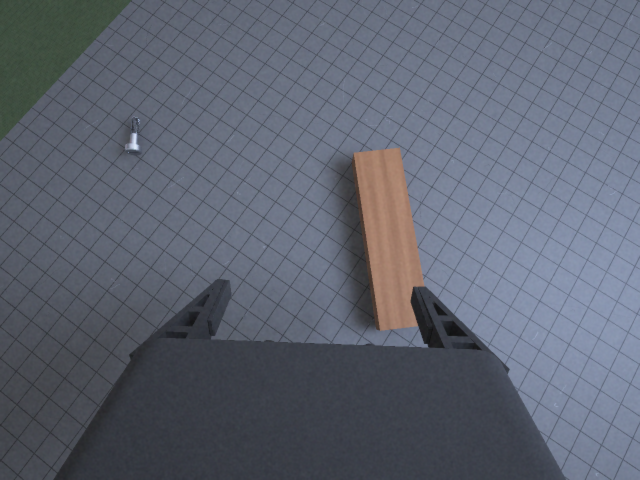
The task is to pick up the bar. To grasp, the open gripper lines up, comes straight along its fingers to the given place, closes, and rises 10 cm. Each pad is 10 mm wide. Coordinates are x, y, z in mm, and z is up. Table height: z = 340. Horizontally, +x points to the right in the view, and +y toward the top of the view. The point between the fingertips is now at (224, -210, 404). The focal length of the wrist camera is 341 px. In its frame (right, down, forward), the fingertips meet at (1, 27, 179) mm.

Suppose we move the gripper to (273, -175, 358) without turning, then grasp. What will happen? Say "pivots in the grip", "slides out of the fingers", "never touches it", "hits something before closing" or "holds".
holds
